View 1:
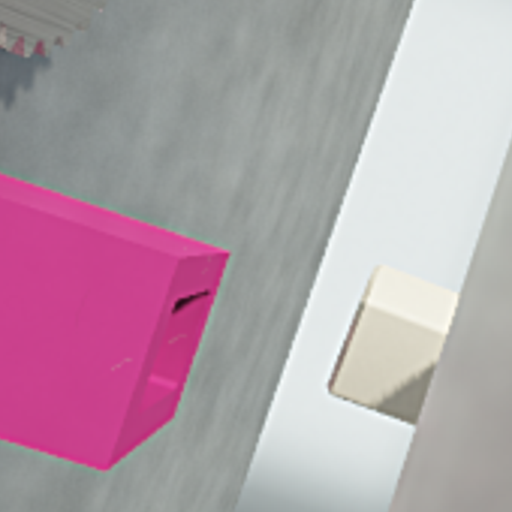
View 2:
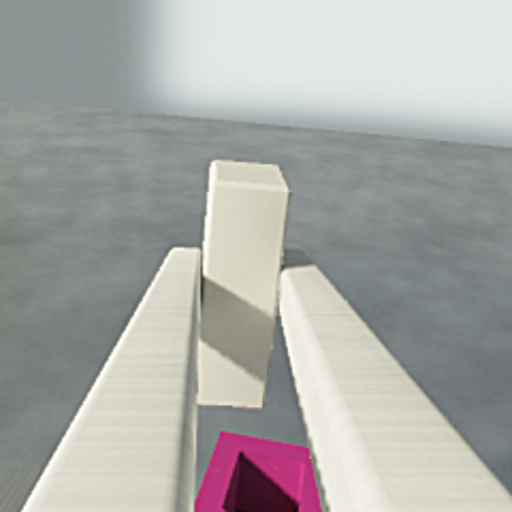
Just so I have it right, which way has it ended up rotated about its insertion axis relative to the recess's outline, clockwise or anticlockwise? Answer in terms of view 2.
Anticlockwise
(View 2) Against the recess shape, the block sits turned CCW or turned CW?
CCW
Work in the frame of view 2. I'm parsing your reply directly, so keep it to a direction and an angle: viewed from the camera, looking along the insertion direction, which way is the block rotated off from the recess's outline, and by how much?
counterclockwise 14°
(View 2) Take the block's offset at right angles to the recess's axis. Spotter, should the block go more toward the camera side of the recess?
Yes
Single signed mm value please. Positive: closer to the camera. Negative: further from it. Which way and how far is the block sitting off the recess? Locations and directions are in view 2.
-5
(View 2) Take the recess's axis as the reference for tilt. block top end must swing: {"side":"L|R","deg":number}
{"side":"L","deg":2}
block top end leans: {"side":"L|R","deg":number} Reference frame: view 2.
{"side":"R","deg":2}
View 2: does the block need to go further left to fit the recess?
no
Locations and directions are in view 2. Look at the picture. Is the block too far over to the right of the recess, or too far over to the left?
left
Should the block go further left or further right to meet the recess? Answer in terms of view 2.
right
